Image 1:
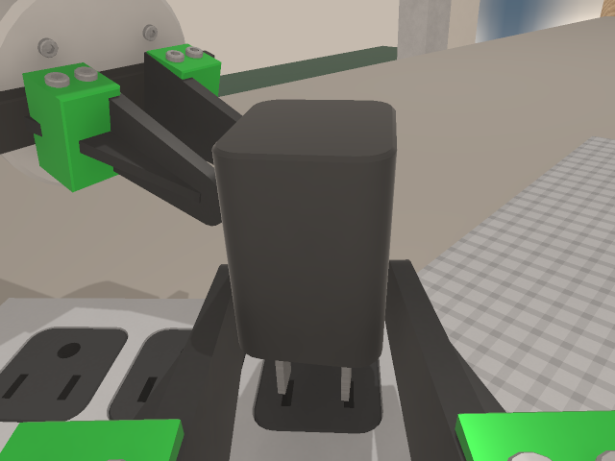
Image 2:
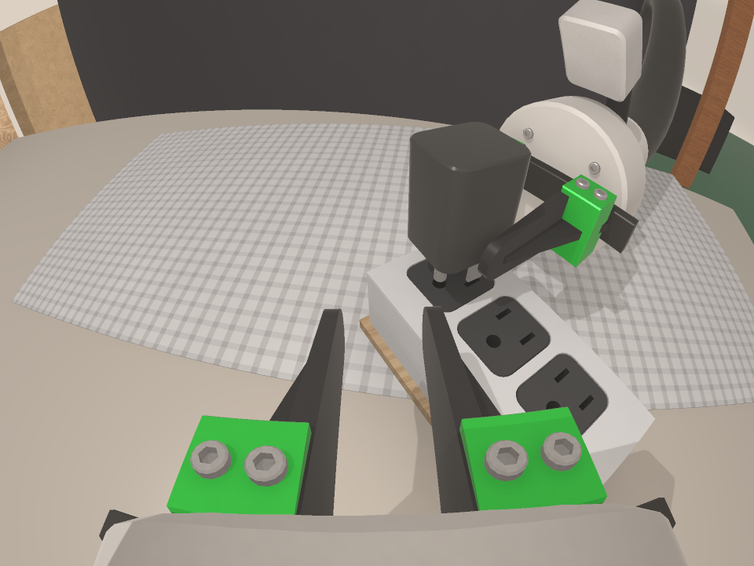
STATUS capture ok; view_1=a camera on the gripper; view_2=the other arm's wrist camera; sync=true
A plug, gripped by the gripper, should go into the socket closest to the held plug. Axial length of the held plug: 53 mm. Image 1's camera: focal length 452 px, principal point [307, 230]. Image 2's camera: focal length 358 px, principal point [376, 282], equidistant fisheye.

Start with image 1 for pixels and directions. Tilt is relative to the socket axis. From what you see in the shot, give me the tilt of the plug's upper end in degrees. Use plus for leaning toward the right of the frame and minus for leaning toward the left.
1.7°

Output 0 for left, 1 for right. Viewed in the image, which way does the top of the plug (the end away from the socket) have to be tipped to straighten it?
0

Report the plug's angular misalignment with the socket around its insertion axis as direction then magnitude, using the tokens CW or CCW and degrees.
CW 4.5

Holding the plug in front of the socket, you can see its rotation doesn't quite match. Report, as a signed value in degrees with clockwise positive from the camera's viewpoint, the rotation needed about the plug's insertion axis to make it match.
-4.5 degrees
